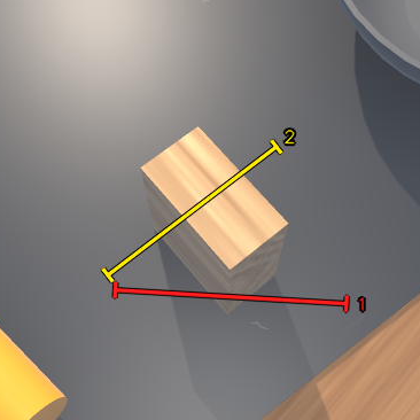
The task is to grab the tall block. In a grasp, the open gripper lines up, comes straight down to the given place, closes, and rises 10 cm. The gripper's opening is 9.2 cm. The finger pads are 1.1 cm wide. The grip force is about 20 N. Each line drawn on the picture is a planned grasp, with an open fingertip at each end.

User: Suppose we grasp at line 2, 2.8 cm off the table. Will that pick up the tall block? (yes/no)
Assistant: yes
